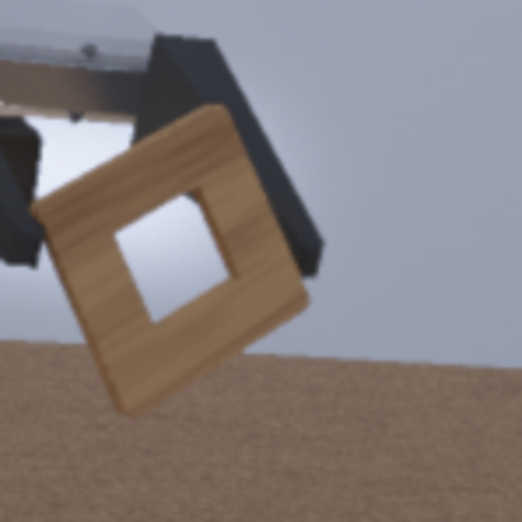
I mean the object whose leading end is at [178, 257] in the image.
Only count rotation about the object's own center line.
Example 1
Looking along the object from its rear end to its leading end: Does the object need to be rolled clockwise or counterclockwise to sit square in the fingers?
Counterclockwise

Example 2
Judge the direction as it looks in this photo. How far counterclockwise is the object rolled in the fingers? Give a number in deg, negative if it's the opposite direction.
+30
